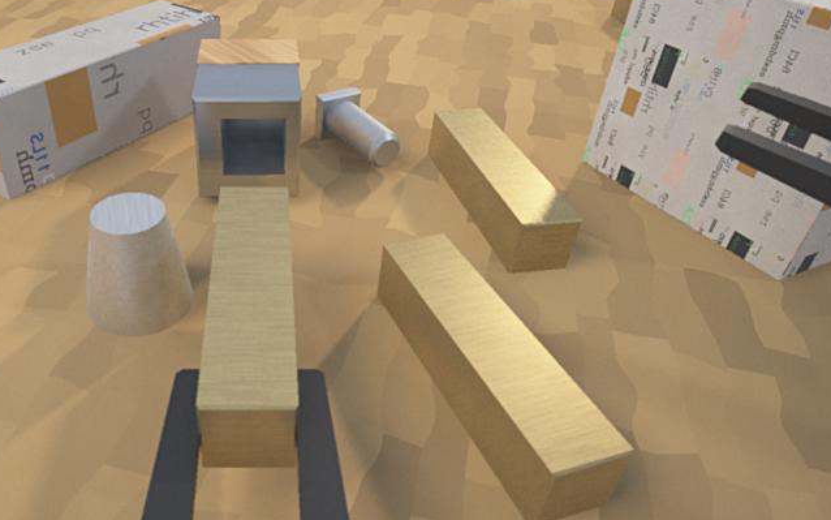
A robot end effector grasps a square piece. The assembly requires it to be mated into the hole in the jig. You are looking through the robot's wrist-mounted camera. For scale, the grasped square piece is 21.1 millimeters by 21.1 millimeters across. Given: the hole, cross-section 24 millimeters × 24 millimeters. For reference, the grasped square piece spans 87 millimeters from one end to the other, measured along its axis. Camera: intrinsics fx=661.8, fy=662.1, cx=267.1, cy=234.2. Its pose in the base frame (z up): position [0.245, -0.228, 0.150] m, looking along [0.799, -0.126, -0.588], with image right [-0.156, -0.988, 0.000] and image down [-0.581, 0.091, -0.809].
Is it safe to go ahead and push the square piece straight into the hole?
Yes. It's lined up and straight, so slide it straight in.
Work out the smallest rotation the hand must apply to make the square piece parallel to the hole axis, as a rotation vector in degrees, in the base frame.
[0, 0, 1]
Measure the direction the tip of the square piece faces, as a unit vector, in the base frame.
[0.99, -0.16, 0.00]
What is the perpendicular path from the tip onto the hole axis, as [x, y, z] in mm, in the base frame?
[0.1, 0.6, -0.2]
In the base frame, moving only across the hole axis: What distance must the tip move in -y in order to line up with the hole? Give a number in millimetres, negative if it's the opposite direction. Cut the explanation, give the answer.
-1
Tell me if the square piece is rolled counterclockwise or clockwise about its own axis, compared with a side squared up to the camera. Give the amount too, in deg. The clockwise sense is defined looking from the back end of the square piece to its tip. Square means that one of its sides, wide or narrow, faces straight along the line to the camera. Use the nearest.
Counterclockwise, 2°
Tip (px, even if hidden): (254, 213)
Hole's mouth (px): (253, 147)
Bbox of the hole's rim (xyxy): [220, 118, 286, 175]
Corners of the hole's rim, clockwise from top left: (220, 118), (286, 118), (285, 174), (223, 175)
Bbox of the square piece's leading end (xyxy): [222, 187, 285, 238]
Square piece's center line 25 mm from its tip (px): (253, 262)
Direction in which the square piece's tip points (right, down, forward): [0.00, -0.59, 0.81]
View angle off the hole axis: 29°
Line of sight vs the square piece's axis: 34°
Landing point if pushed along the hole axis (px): (255, 147)
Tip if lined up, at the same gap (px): (252, 214)
